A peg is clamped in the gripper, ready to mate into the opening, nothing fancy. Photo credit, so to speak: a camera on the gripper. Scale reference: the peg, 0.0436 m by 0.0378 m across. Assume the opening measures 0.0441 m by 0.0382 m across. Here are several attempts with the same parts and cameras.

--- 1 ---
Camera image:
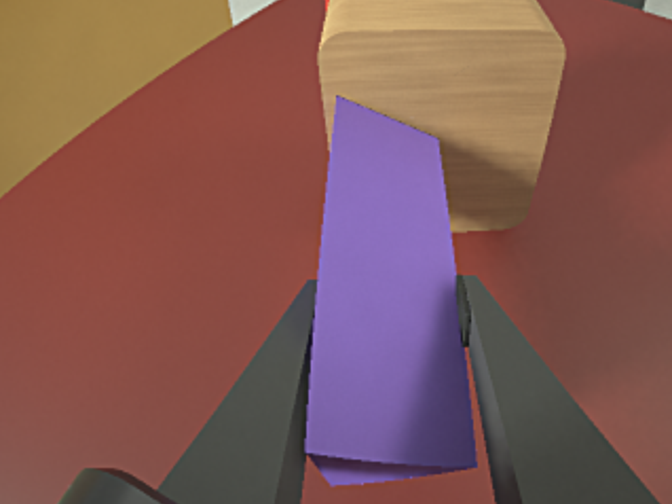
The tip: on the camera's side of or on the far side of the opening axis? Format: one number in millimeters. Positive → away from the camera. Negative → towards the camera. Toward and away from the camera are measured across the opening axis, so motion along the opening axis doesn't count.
0
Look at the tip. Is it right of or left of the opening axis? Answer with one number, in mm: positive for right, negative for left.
0
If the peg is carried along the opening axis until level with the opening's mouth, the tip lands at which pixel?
(373, 140)
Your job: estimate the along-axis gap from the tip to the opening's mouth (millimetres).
0 mm

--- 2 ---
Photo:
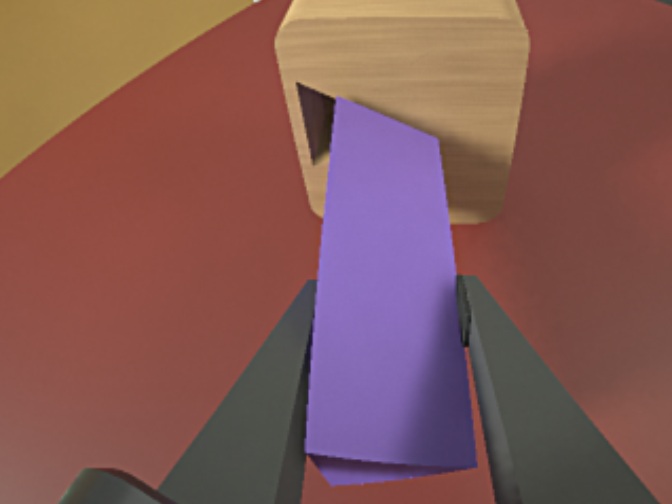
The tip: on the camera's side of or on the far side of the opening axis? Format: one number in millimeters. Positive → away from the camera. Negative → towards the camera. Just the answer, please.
2
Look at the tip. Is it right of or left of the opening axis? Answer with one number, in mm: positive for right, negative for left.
15
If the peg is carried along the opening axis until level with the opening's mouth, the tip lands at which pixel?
(373, 136)
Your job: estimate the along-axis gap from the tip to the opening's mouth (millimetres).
2 mm

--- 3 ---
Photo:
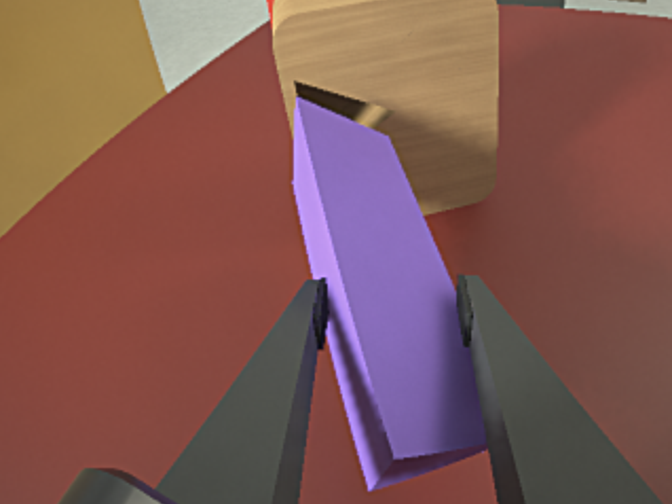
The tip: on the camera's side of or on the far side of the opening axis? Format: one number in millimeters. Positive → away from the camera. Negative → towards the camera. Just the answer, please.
1
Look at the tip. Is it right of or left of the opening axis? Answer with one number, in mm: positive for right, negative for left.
-5
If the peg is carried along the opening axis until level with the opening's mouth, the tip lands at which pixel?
(323, 128)
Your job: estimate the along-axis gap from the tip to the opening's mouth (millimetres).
10 mm

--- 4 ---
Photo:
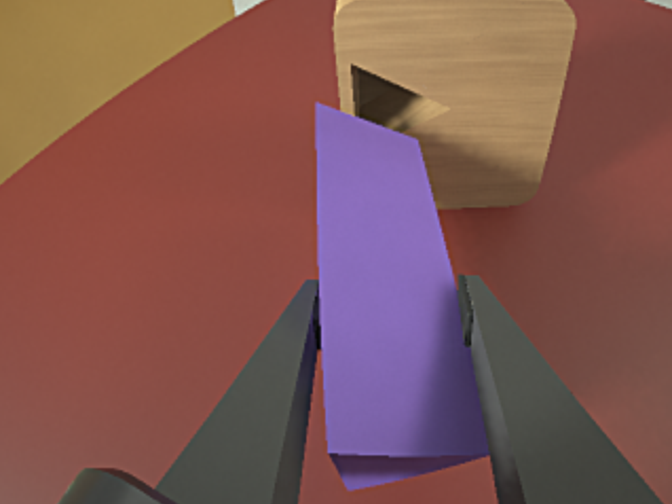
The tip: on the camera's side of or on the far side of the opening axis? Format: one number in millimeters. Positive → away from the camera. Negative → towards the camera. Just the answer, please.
11
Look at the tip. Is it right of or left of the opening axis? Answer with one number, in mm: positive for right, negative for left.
-12
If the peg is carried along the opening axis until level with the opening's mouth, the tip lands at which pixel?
(355, 131)
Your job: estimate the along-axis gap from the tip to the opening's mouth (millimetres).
8 mm

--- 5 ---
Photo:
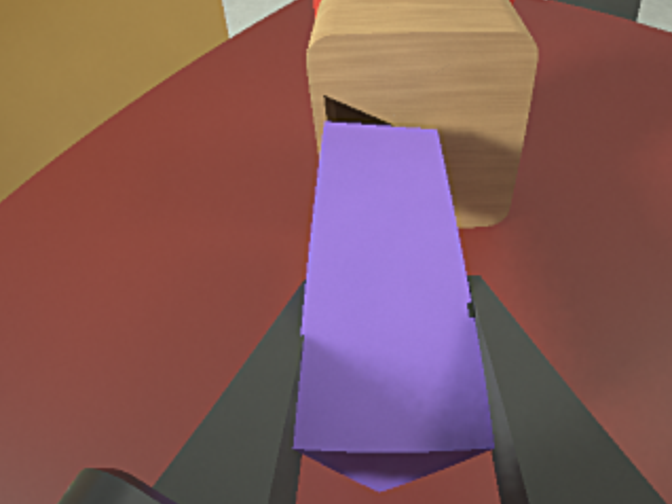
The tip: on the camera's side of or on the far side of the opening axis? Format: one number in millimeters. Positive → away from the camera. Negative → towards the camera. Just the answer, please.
-1
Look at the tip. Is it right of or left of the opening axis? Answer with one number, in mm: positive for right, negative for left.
8
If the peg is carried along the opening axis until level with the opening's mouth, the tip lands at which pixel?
(377, 136)
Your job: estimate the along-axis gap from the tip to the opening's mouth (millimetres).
10 mm

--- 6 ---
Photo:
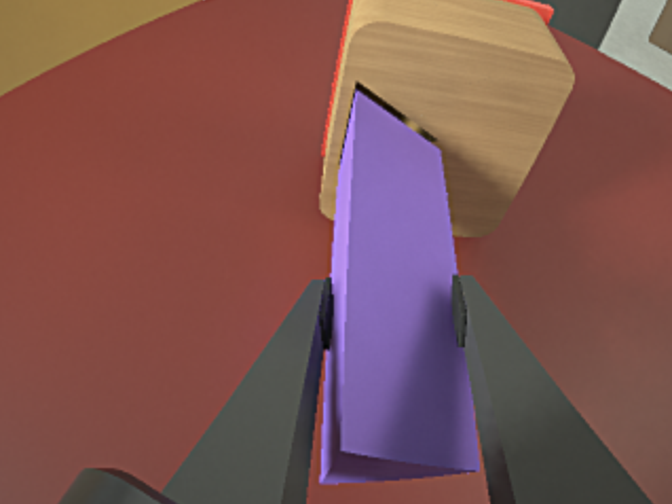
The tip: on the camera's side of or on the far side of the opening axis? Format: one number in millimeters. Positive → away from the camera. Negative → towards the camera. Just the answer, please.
0
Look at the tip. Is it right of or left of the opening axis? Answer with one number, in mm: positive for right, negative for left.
0
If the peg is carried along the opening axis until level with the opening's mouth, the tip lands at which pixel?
(378, 130)
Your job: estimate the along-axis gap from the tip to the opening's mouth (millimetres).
6 mm

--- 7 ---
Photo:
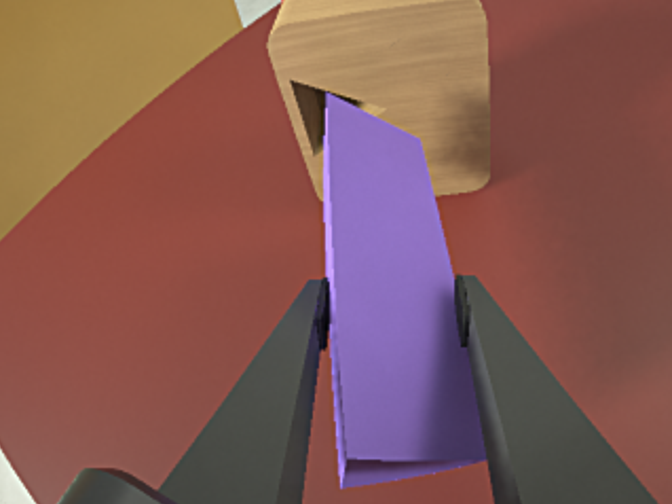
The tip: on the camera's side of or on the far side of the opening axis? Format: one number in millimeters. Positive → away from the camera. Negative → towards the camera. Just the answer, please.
-10
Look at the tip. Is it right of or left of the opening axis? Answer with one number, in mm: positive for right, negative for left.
12
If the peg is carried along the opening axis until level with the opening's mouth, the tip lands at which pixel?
(359, 100)
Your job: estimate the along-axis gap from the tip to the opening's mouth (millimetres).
26 mm

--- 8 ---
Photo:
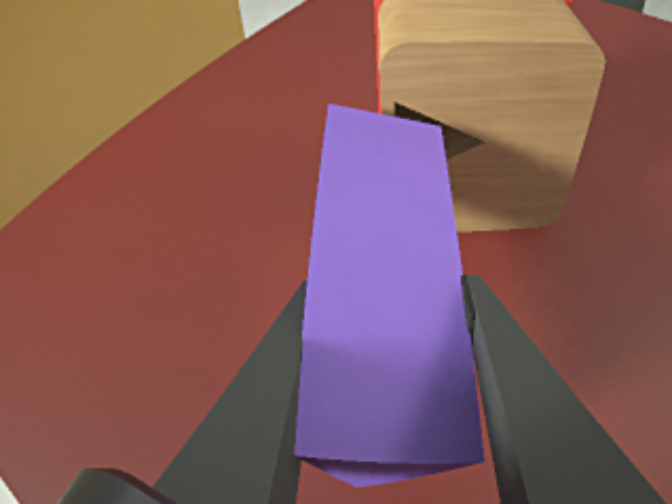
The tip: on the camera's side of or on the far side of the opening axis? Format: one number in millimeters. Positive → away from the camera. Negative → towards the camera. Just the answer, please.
-10
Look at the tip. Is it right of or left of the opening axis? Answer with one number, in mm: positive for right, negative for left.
-19
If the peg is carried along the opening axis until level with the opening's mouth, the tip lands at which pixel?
(377, 129)
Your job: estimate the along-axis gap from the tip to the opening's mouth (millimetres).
7 mm
